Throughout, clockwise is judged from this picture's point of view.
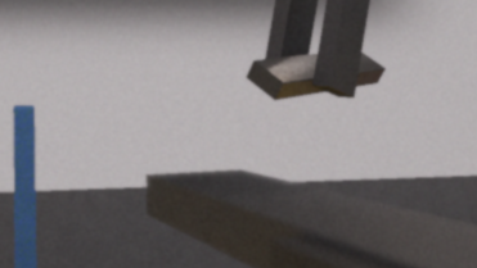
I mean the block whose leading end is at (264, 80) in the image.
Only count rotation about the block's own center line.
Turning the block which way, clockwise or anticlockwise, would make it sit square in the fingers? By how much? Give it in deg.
31° anticlockwise
